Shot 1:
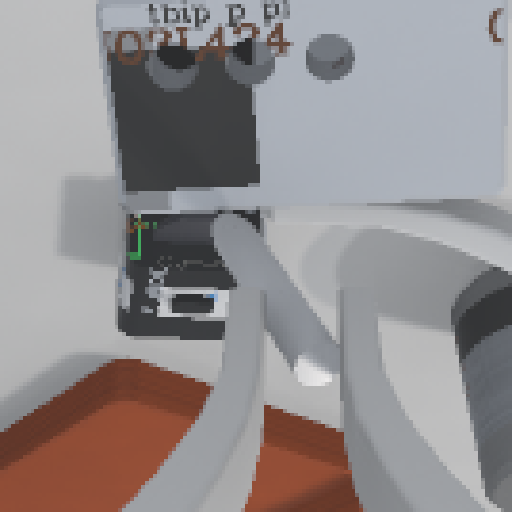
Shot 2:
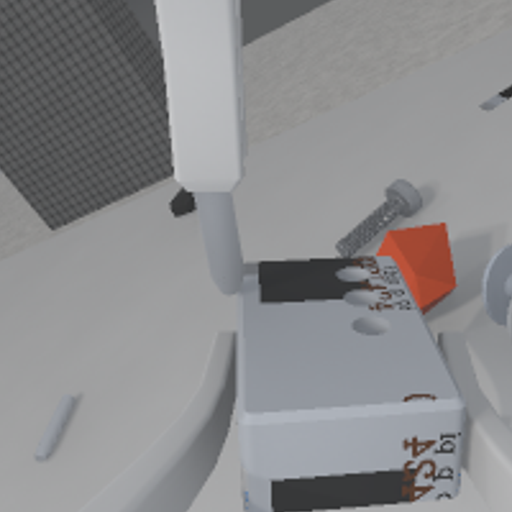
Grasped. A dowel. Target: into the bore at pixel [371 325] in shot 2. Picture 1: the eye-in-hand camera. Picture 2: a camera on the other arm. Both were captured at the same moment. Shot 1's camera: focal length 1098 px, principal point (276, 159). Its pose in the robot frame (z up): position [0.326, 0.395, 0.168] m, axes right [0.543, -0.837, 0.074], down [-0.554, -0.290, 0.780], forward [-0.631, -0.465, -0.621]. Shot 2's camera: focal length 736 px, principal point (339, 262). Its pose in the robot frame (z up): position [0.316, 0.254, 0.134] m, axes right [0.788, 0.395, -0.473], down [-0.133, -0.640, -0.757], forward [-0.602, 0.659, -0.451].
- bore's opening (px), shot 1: (329, 57)
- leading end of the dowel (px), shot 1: (226, 224)
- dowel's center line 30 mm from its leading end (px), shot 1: (307, 346)
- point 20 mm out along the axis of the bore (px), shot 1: (334, 112)
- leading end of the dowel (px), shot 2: (230, 287)
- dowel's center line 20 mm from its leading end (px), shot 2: (213, 198)
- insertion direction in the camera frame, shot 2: [0.00, 0.92, 0.39]
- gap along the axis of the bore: 1.1 mm
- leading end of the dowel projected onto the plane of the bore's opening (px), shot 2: (230, 293)
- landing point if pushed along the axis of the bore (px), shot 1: (226, 220)
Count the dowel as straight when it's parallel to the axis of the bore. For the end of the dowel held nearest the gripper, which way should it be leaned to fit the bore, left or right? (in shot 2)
right
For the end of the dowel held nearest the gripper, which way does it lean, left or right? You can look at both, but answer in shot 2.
left
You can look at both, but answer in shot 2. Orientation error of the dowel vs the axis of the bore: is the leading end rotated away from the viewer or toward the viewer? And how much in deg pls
away, 21°
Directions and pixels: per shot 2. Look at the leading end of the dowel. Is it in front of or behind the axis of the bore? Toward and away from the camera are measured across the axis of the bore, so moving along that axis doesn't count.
behind
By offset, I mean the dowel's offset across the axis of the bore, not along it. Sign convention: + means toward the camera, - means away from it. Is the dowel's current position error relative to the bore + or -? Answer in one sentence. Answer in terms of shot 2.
The error is -.
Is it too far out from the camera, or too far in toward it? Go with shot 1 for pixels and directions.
Too far out from the camera, 23.9 mm.
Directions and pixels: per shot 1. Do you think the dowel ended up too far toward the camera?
No
